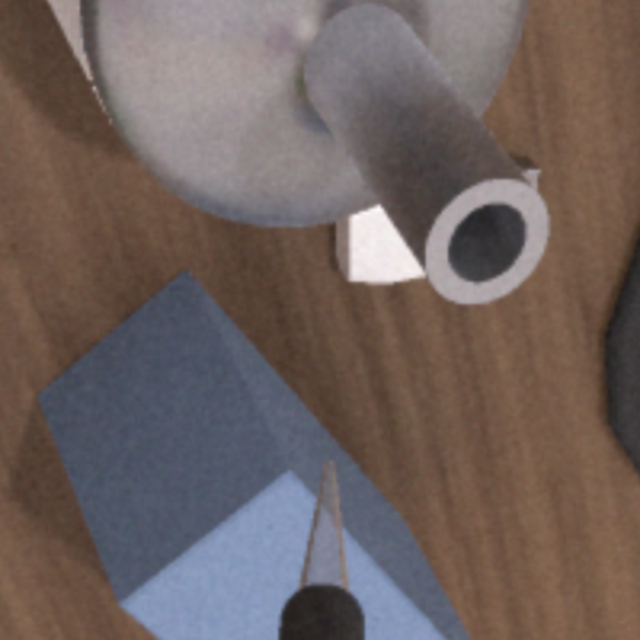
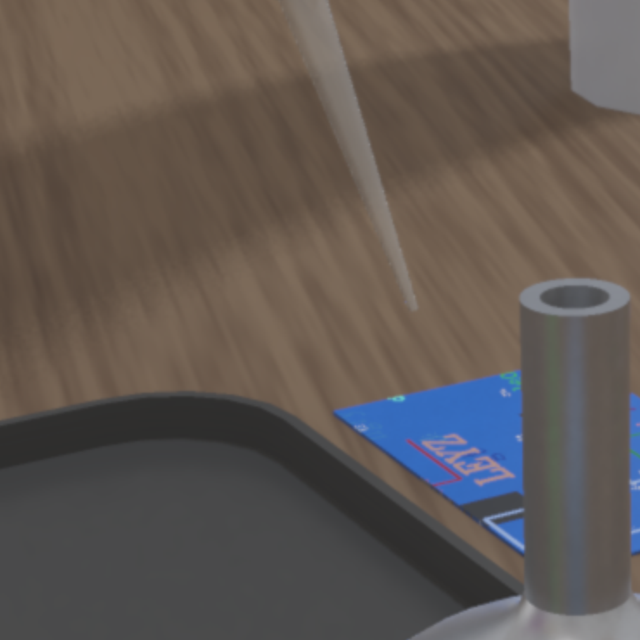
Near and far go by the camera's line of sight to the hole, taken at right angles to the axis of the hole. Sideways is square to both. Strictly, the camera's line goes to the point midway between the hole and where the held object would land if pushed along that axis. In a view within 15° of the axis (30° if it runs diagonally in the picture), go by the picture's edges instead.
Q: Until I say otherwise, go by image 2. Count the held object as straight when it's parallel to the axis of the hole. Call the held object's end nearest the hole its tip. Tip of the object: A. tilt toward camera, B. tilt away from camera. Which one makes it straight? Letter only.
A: B

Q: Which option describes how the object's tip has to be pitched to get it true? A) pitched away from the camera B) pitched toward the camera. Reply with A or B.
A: A

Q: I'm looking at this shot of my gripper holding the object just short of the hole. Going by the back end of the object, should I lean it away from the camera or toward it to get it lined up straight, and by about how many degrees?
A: Toward the camera, 18°

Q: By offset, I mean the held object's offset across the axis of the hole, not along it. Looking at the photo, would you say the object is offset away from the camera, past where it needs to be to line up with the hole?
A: No

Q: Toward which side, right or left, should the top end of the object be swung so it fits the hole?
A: right

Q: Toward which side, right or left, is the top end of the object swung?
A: left

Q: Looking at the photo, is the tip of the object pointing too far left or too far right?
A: It's pointing too far right.

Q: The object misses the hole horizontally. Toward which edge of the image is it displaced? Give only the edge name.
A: left

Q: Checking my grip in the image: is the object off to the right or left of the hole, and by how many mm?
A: Left, 18.1 mm

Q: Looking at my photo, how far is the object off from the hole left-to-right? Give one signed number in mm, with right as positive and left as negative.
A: -18.1 mm
